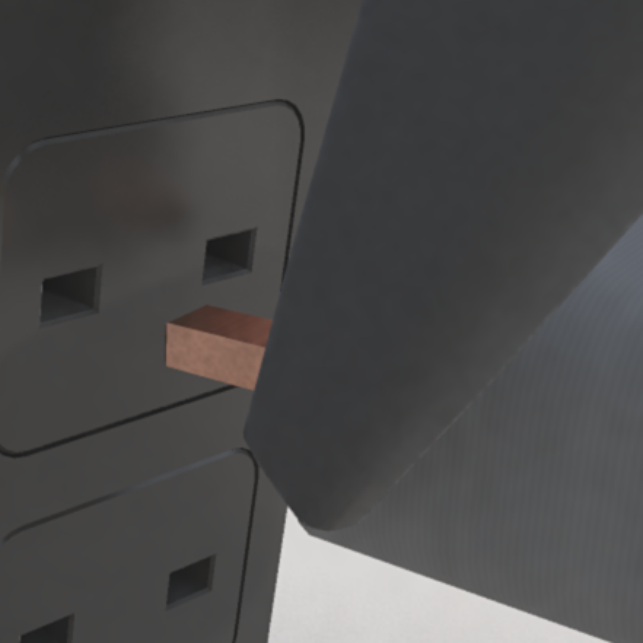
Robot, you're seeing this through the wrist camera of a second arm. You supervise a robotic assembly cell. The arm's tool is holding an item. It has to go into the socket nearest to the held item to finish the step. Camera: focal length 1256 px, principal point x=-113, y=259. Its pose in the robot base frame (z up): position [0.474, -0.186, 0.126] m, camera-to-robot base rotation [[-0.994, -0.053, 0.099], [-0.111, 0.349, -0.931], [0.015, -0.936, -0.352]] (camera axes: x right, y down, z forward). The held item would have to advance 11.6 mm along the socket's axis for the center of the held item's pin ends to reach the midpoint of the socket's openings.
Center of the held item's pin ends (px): x=246, y=302
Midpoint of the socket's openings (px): x=153, y=275
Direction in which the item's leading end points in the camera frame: [-0.70, -0.18, 0.69]
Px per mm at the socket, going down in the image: 9.8
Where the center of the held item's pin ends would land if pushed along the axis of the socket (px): x=159, y=264
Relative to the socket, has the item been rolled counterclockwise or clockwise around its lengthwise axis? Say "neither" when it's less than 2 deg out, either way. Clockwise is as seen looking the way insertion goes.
neither
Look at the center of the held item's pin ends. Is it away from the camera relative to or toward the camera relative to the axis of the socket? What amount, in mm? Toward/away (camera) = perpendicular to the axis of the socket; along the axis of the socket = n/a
0.2 mm away
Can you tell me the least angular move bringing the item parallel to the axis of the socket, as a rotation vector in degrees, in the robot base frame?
[-4, -3, -12]
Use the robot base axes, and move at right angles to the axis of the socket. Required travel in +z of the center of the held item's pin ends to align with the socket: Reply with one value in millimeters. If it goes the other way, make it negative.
-1.0
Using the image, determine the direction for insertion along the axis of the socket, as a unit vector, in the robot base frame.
[0.63, -0.78, 0.00]
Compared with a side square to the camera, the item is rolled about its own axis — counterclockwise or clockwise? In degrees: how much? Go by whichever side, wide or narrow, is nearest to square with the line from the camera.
21 deg counterclockwise
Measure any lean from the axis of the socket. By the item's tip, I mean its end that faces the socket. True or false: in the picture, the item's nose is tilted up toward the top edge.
False
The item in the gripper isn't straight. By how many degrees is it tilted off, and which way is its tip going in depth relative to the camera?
8°, tip toward the camera
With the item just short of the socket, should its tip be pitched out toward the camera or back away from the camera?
Back away from the camera
